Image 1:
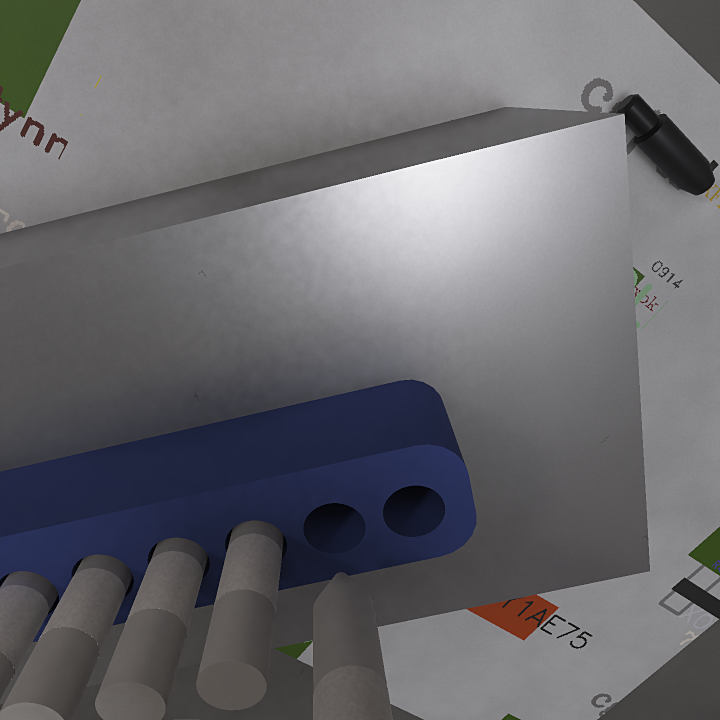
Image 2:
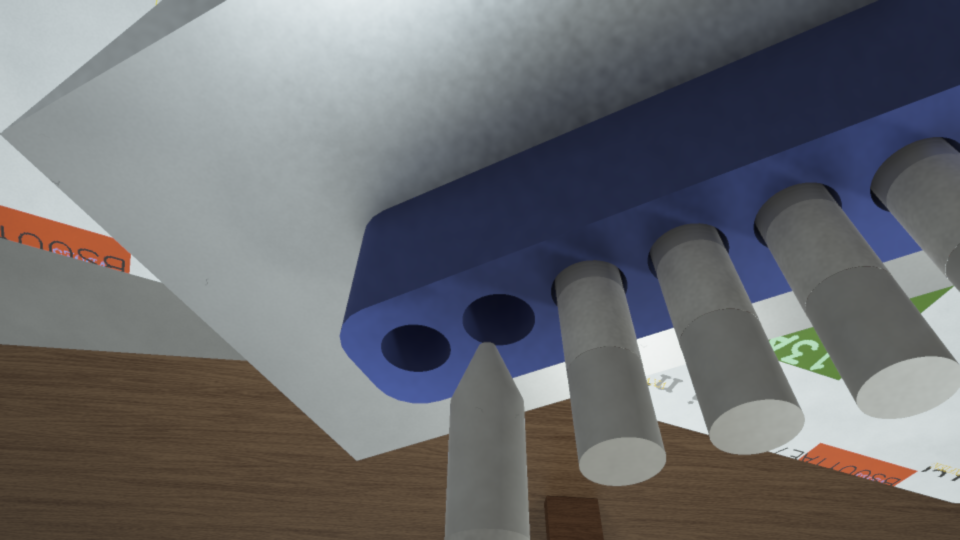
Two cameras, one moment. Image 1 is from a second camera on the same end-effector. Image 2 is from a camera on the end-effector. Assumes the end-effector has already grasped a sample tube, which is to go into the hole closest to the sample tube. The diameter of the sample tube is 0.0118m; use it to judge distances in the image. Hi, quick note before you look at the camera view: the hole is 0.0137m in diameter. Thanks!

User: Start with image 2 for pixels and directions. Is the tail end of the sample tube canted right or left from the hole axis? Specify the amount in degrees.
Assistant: 0°
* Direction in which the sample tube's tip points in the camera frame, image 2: [0.01, -0.77, 0.64]
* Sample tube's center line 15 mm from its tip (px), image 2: [487, 428]
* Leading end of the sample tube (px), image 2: [487, 347]
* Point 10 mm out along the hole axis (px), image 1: [334, 560]
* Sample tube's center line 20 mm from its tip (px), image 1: [346, 645]
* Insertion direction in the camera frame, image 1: [-0.04, -0.39, 0.92]
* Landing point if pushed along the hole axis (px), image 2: [486, 305]
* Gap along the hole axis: 10.4 mm
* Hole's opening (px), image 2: [498, 320]
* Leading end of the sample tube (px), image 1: [341, 578]
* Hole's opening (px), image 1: [334, 528]
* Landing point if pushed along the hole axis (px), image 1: [340, 544]
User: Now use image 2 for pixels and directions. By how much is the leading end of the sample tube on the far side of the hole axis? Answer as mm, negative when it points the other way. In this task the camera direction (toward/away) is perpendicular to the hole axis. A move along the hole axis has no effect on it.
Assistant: -4.1
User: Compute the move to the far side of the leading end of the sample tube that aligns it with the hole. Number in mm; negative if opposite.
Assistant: 4.1
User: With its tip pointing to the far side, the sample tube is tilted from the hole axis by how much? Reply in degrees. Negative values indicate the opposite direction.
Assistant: -10
